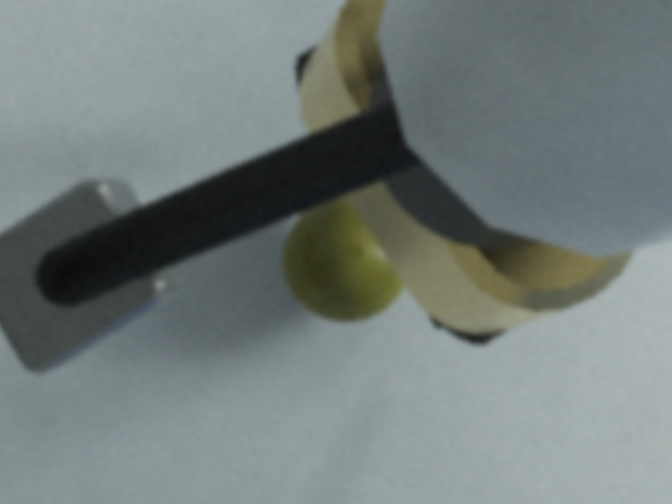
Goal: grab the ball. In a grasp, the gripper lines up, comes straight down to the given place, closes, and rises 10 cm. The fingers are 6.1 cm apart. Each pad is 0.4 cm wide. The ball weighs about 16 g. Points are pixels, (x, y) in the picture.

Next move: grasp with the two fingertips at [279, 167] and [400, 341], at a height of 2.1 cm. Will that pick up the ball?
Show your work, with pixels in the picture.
Way in: clear.
The fingers overlap it by 1.6 cm from their tips.
Width at the pads: 3.5 cm
Once gripped, the pads press on it about 10° from head-on.
Weight: about 16 g
Center of mass: [346, 259], 0.2 cm horizontally from the middle of where it's gripped
The pads can hold that.
Answer: Yes.
